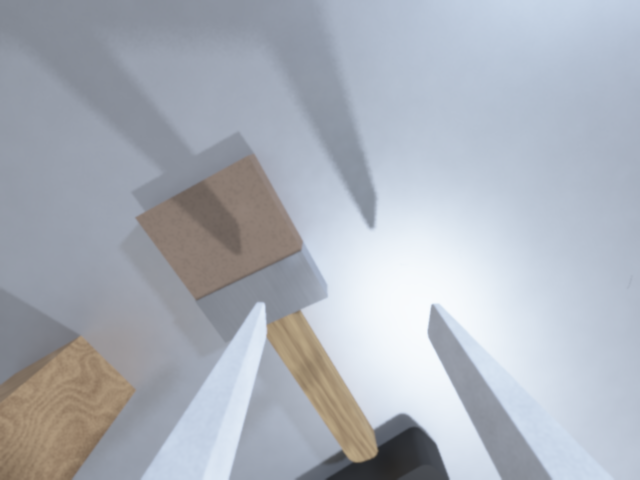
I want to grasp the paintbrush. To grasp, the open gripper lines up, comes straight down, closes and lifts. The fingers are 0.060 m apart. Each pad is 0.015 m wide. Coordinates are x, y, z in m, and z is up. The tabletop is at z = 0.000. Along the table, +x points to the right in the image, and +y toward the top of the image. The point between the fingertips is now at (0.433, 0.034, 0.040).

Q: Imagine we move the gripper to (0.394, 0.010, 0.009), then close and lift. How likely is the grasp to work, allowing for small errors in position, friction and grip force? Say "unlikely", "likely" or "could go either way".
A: could go either way
